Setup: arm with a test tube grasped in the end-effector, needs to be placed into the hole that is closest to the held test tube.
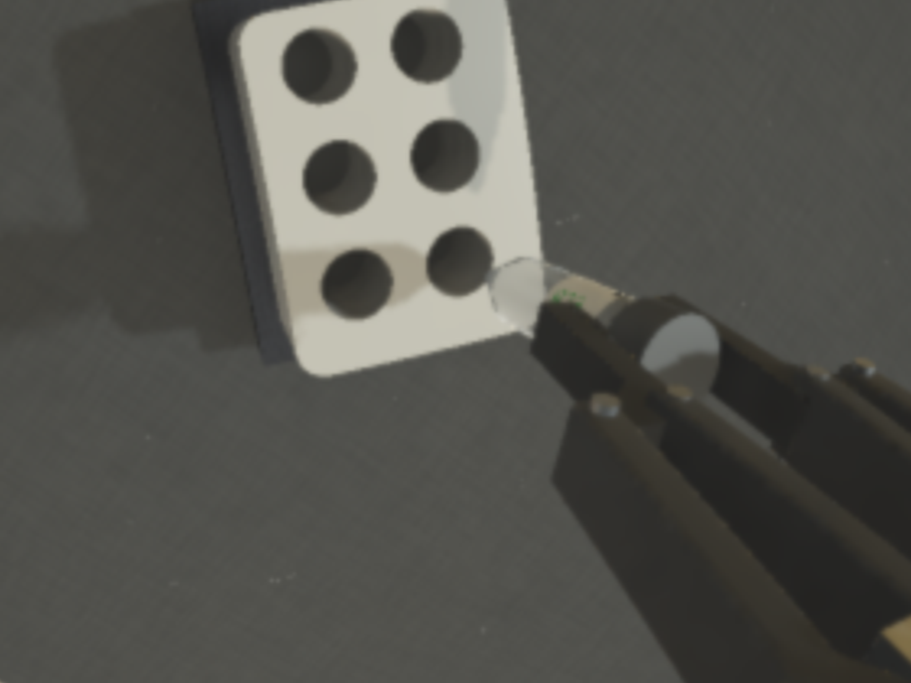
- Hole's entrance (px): x=460, y=262
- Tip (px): x=492, y=277
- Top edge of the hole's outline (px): x=462, y=225
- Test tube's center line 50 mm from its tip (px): x=599, y=328
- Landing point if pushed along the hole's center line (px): x=476, y=265
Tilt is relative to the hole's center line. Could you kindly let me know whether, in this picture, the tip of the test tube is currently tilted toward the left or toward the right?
The tip is tilted toward the left.
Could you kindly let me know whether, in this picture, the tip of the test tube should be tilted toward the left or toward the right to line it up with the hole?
The tip should be tilted toward the right.
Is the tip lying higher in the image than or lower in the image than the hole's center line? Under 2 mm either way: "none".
none
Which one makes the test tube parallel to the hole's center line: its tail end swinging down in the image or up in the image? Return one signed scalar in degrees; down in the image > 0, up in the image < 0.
+2
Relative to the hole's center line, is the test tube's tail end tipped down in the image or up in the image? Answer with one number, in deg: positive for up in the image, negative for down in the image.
+2
